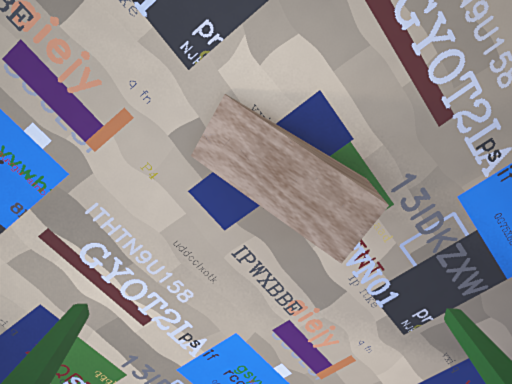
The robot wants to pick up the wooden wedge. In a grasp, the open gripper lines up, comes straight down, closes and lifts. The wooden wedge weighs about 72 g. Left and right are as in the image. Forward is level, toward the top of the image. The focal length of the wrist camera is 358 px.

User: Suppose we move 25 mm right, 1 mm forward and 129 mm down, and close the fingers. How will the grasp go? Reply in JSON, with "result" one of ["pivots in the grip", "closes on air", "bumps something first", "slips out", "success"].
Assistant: {"result": "slips out"}
